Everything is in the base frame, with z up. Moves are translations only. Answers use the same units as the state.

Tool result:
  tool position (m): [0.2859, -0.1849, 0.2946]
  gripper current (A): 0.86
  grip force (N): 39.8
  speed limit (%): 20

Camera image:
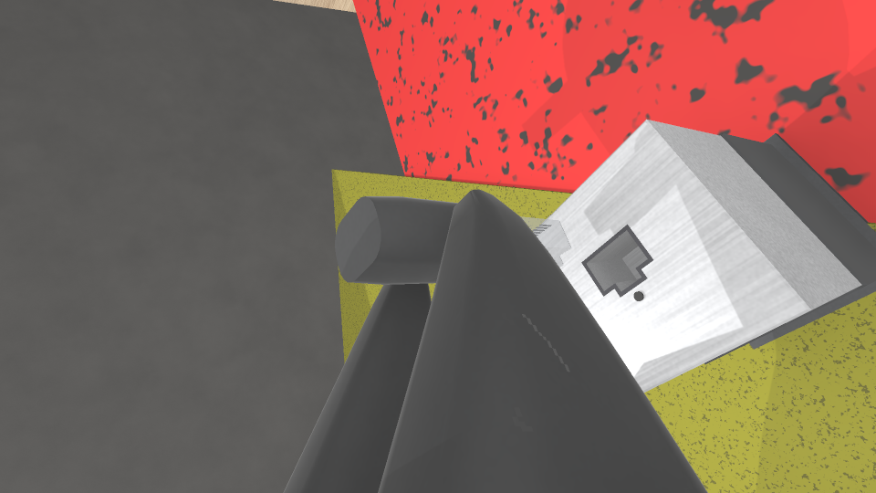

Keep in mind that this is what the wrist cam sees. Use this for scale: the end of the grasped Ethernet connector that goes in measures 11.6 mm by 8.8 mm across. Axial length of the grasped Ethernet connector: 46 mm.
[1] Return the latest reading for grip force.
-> 39.8 N
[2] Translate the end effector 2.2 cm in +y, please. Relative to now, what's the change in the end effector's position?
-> [0.0000, 0.0220, 0.0000]
